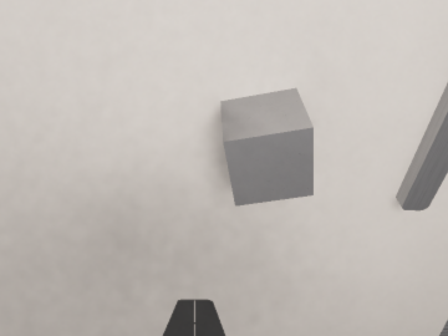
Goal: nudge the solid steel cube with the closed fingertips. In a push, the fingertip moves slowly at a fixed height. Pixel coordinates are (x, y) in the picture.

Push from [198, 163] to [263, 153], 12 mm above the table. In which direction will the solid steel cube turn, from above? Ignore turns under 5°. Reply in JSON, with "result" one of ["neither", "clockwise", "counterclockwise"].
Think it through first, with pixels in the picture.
In the picture, it goes mostly right.
The center of mass is at [265, 147]. Projected to the push's height, it's at [263, 136].
The push's line passes below the center of mass.
Pushing right, below the center of mass, turns it counterclockwise.
Answer: {"result": "counterclockwise"}
